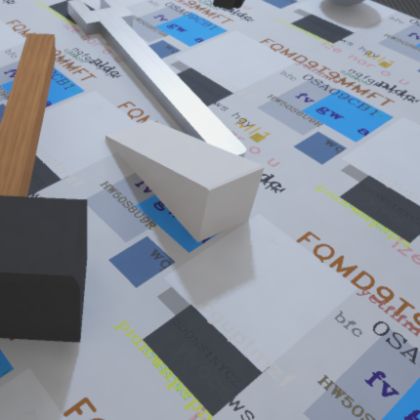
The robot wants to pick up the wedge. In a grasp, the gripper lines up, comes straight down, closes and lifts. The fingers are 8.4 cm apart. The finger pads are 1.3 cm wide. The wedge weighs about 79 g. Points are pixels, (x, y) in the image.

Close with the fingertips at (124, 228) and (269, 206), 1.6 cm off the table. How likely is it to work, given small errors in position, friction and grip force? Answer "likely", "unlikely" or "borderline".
borderline
